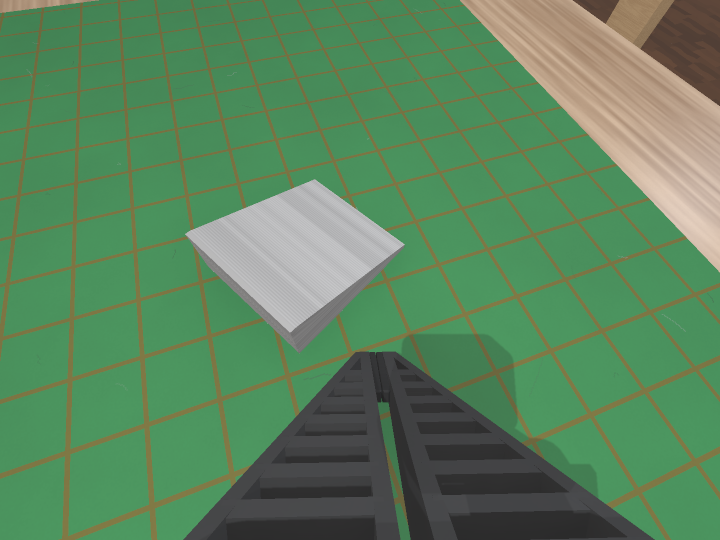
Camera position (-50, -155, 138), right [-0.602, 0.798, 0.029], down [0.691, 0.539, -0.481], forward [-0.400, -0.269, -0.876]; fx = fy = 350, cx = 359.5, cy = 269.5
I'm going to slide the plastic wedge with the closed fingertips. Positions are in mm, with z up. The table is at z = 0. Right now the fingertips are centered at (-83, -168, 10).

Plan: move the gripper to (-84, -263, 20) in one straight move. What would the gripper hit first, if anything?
The plastic wedge

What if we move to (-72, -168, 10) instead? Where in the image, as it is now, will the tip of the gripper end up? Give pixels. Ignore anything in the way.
(357, 381)

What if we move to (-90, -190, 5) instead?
(340, 312)

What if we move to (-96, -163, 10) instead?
(405, 337)

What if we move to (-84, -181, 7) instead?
(348, 337)
